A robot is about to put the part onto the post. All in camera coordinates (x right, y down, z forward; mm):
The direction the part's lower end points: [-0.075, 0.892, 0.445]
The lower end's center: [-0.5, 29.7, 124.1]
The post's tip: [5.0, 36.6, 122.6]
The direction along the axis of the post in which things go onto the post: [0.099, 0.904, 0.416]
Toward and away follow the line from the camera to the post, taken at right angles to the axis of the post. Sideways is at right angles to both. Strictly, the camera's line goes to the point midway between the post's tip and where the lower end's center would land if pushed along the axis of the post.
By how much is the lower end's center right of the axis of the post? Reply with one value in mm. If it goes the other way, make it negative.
-4.6
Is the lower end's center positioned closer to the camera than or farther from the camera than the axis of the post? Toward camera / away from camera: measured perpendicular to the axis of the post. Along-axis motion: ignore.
Farther
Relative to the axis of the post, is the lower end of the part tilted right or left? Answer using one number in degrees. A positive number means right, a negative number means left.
-10
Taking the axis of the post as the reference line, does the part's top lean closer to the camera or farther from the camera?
Closer
